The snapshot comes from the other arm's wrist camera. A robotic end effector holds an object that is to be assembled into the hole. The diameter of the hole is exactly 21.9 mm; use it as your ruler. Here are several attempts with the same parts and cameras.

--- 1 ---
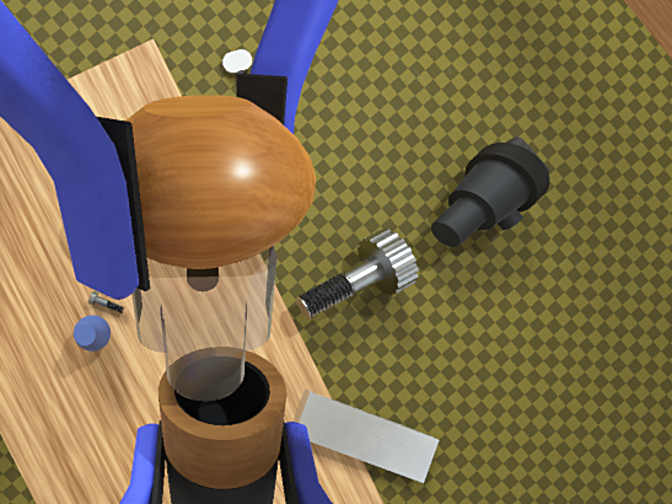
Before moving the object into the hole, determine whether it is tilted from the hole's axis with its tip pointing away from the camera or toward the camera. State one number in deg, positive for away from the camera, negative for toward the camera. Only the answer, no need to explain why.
0

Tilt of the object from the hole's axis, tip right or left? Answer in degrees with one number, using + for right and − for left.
0

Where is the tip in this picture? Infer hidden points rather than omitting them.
[205, 373]

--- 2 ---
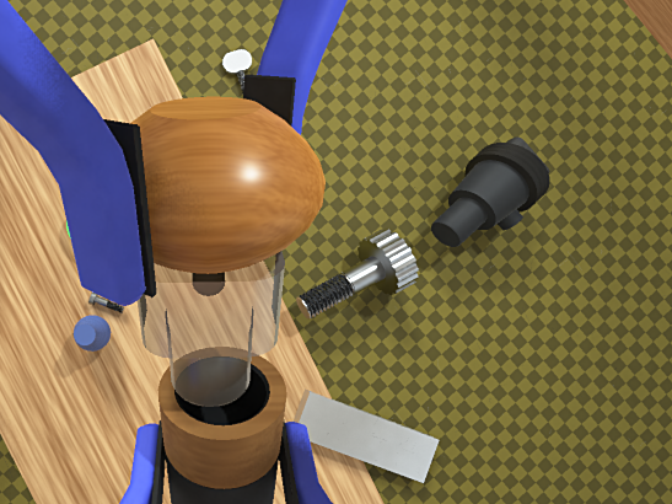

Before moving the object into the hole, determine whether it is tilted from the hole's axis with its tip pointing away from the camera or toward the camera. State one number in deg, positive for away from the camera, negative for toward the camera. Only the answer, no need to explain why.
0

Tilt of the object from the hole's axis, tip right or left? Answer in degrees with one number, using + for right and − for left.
0

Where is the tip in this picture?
[210, 378]
